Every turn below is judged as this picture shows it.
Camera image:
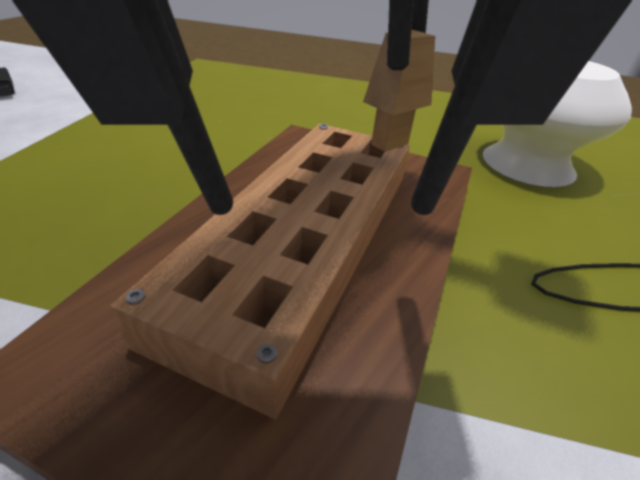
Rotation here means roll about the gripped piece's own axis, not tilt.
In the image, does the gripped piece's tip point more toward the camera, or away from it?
away

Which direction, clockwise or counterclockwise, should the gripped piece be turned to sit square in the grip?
counterclockwise
